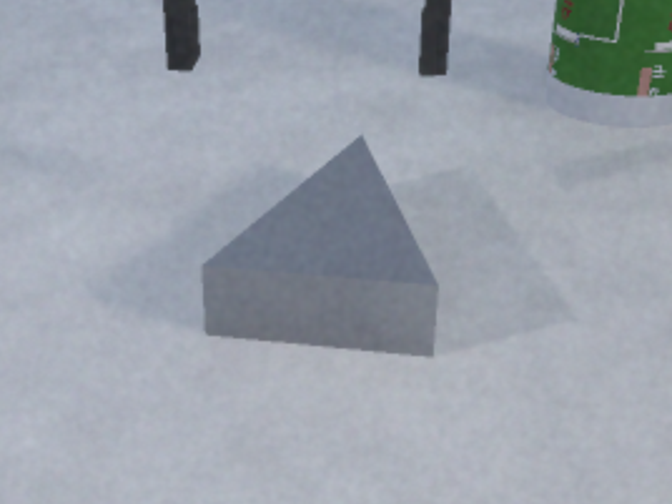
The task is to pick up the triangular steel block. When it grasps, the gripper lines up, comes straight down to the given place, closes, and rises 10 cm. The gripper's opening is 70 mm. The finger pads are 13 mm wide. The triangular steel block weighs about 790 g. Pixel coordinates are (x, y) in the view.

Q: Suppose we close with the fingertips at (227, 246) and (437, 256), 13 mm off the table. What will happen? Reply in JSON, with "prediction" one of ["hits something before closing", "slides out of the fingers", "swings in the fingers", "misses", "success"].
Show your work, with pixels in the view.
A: Way in: clear.
The fingers overlap it by 12 mm from their tips.
Width at the pads: 51 mm
Once gripped, the pads press on it about 15° from head-on.
Weight: about 790 g
Center of mass: (334, 252), 0 mm horizontally from the middle of where it's gripped
The pads can hold that.
Answer: {"prediction": "success"}
